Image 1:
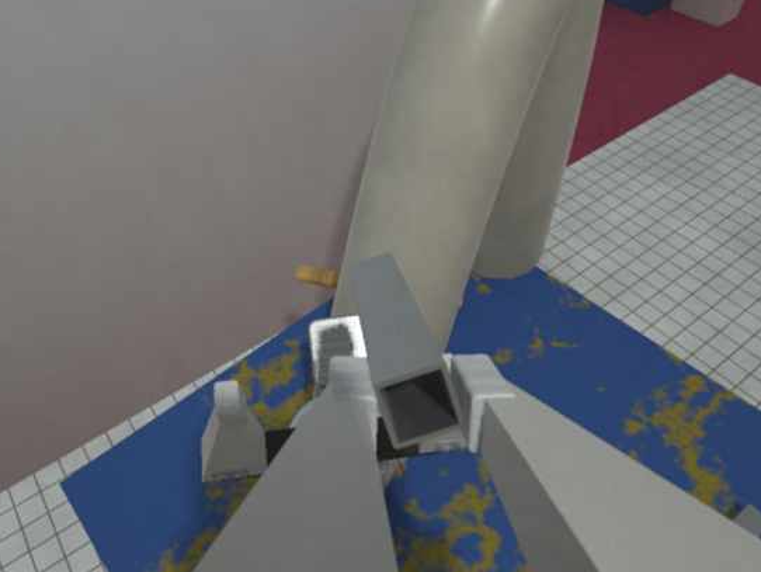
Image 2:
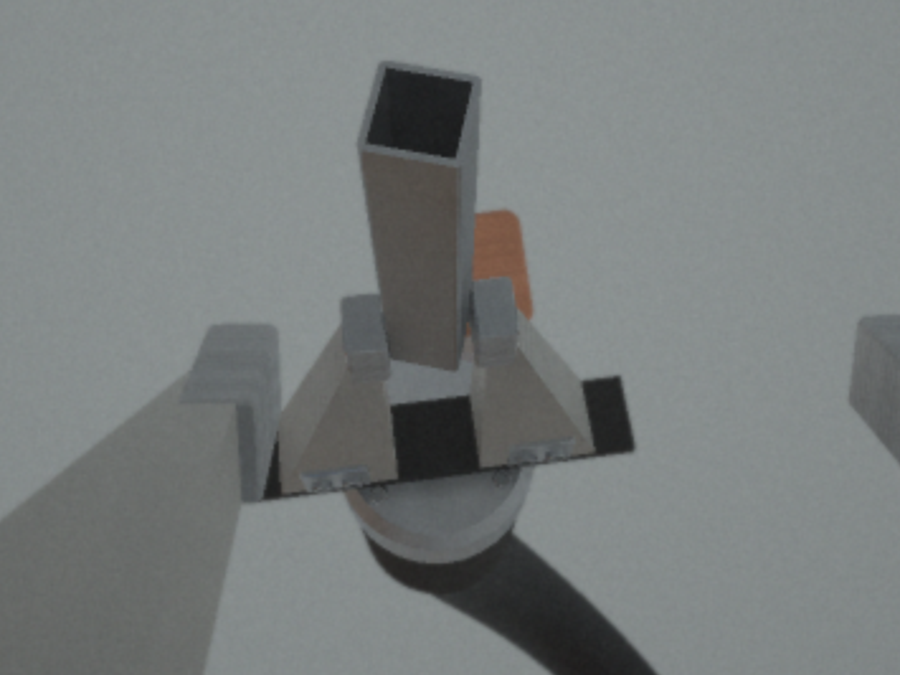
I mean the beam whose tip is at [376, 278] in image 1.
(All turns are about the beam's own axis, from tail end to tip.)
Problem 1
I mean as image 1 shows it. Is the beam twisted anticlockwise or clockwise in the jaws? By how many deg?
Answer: Anticlockwise, 19°
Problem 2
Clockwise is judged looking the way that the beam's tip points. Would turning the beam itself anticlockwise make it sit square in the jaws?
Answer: No
